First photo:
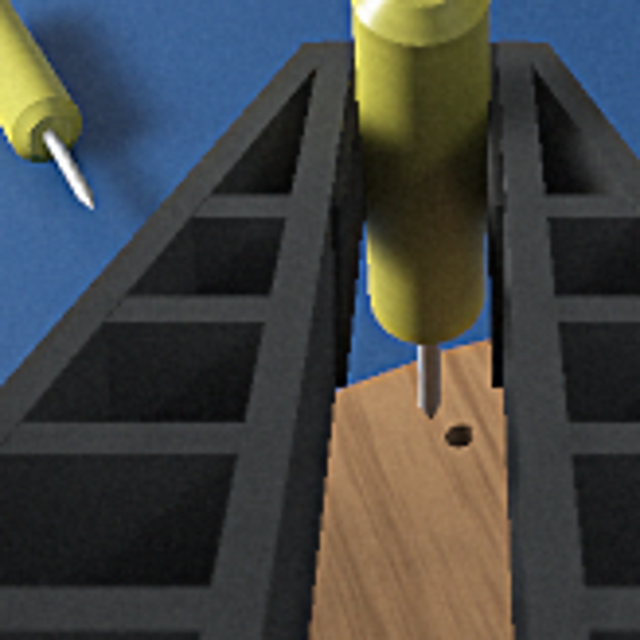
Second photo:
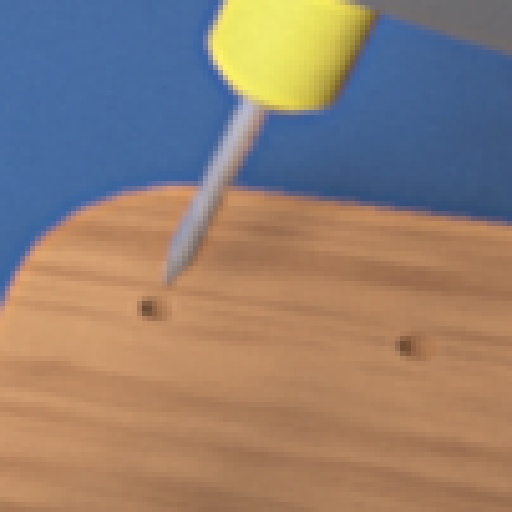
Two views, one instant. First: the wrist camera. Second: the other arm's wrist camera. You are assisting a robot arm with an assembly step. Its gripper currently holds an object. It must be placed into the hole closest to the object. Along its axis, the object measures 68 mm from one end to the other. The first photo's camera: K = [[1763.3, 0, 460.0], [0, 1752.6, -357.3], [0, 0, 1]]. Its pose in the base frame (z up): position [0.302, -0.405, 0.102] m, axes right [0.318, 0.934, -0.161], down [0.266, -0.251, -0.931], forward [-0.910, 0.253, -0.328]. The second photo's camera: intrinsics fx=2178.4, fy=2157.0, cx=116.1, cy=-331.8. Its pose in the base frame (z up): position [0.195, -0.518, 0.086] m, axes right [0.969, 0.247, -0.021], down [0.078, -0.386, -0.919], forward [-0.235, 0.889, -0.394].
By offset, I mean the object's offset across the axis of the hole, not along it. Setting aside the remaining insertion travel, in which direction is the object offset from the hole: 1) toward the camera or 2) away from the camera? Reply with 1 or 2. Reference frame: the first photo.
1
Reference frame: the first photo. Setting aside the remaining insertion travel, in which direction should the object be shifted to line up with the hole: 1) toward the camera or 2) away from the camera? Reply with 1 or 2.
2
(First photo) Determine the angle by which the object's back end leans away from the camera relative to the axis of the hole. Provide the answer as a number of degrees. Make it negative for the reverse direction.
-21
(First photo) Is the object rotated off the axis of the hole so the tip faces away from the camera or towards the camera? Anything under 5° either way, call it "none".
Away
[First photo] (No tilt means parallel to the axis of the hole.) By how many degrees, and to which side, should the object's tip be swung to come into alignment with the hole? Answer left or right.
5 degrees, right
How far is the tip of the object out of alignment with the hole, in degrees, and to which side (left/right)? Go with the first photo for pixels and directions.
5 degrees, left
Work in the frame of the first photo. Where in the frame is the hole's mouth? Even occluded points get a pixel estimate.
(460, 435)
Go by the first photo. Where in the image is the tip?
(430, 417)
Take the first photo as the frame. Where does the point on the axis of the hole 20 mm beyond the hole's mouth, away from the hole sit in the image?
(427, 276)
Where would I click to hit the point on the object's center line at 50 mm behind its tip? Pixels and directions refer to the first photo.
(423, 114)
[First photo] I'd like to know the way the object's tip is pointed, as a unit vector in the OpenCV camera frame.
[0.00, 0.78, 0.63]
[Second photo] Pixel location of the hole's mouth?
(157, 308)
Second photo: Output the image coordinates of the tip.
(165, 285)
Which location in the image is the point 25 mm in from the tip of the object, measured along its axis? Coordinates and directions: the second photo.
(284, 45)
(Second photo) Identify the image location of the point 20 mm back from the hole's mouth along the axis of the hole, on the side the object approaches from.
(154, 103)
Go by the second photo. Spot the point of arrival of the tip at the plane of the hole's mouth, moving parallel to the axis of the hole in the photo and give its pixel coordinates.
(166, 333)
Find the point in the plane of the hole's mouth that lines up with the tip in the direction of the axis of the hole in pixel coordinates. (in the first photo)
(438, 454)
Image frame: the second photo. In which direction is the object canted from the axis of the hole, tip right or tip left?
Left
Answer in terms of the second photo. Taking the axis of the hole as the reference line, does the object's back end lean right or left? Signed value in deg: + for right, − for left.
21
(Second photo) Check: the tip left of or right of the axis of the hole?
Right
